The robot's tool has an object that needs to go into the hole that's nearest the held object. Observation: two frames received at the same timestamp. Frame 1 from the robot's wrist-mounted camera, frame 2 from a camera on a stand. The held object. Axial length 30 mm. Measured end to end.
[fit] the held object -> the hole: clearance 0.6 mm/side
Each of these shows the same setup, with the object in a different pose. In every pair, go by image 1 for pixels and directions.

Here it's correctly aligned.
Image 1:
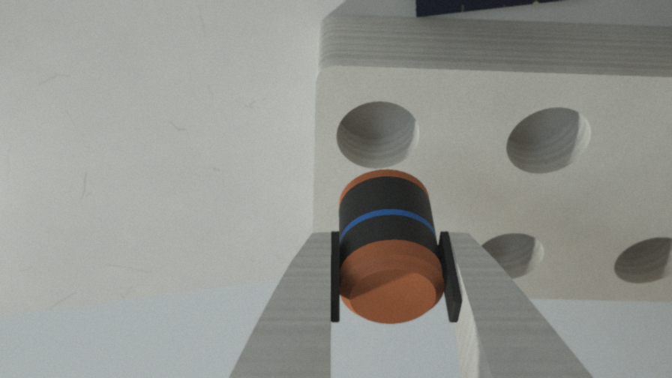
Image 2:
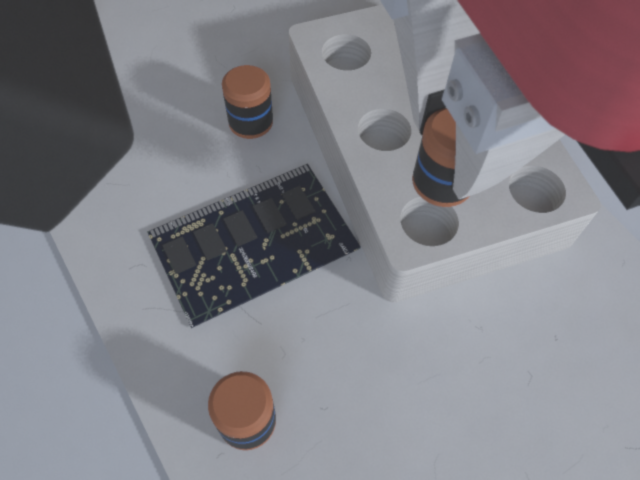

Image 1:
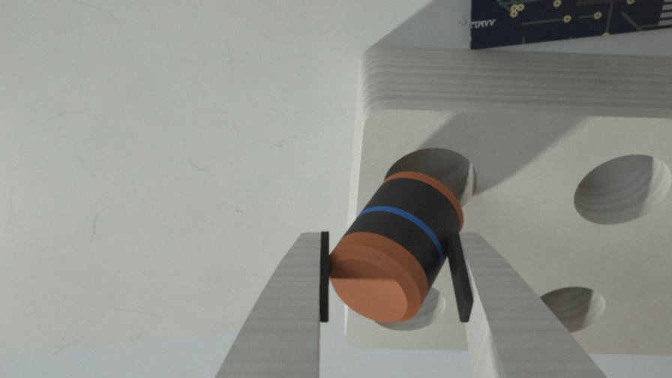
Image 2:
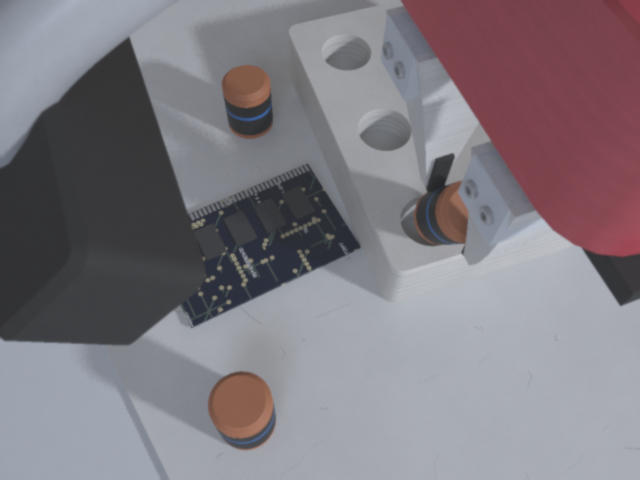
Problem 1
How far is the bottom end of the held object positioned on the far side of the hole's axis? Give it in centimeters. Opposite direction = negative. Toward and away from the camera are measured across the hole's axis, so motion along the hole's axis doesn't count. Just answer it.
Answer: 0.17
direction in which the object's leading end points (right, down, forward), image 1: [0.47, -0.57, 0.67]

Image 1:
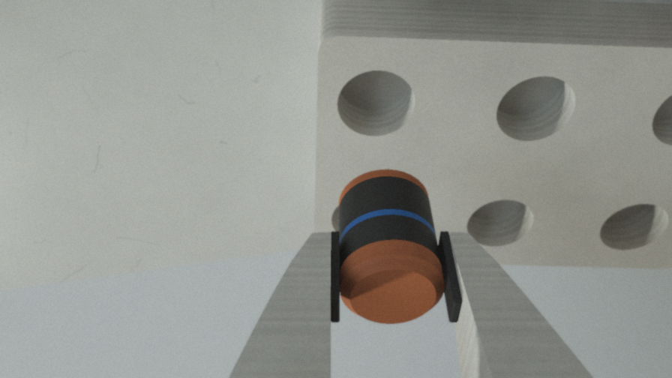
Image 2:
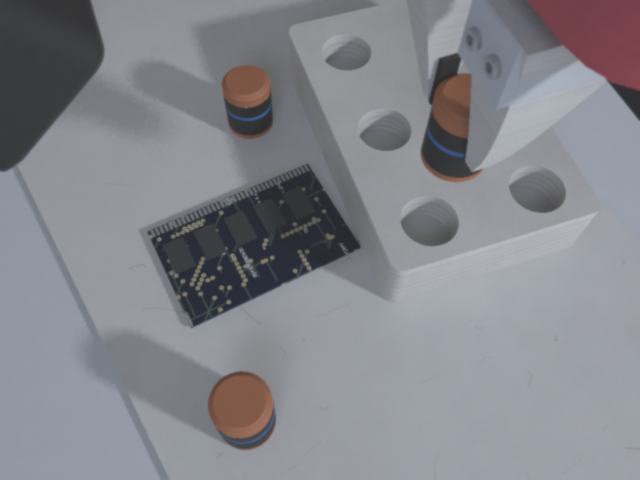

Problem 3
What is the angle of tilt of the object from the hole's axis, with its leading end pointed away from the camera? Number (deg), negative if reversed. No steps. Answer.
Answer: 0

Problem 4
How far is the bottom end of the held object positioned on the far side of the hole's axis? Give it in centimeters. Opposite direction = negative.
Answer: 0.04
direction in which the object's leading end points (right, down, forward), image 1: [0.00, -0.66, 0.76]

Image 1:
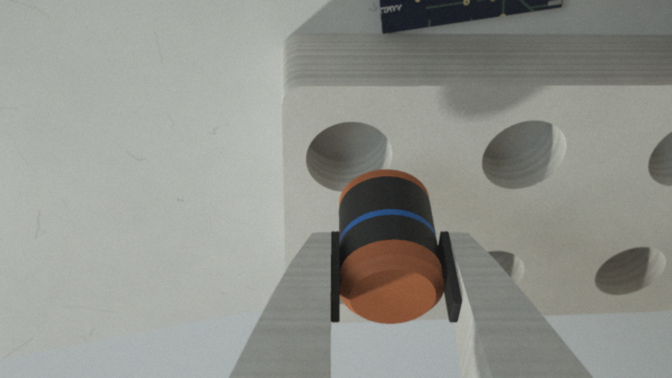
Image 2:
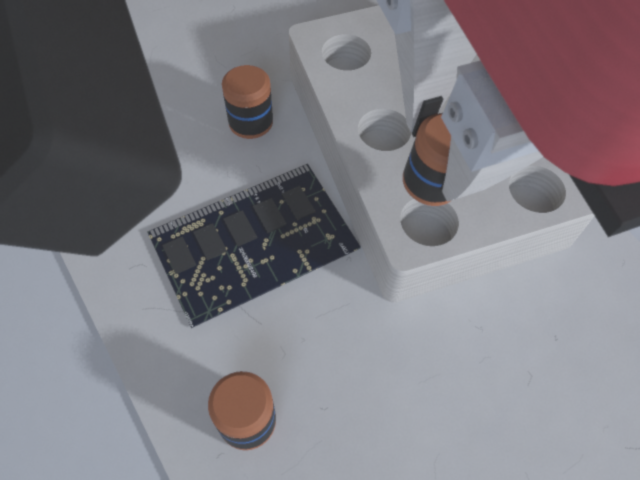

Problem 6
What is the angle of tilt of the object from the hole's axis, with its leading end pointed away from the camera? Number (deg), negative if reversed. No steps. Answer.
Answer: -1

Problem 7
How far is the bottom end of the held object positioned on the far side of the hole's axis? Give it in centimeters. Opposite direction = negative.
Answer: 0.16
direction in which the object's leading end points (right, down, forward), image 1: [0.00, -0.66, 0.76]

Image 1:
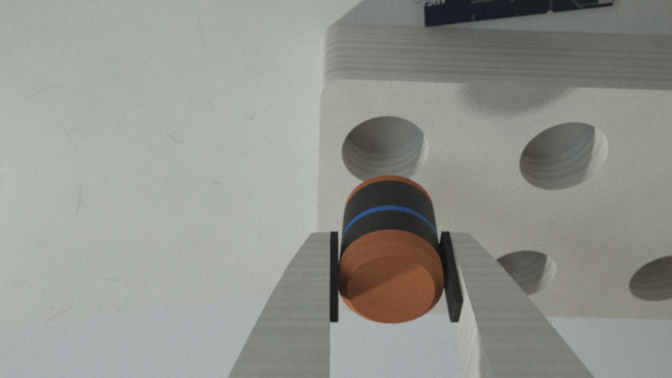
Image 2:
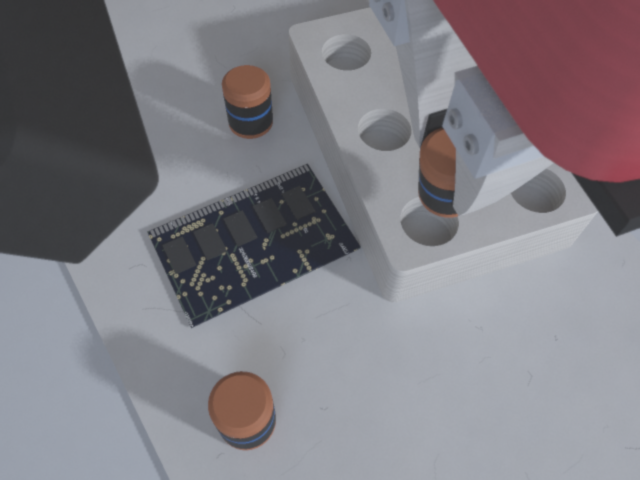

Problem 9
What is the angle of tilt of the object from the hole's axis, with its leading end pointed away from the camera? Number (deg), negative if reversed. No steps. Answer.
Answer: 11

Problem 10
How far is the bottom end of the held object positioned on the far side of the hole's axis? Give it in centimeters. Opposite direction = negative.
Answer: 0.40
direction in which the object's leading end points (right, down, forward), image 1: [0.07, -0.51, 0.86]
